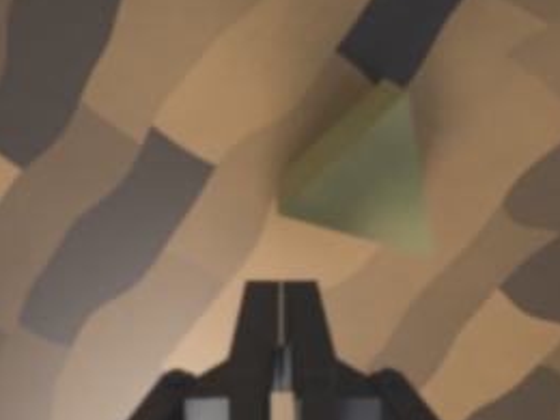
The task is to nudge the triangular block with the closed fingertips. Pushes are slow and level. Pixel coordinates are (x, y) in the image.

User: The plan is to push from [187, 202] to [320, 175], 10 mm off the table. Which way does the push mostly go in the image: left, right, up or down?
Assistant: right

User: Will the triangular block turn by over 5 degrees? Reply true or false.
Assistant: false
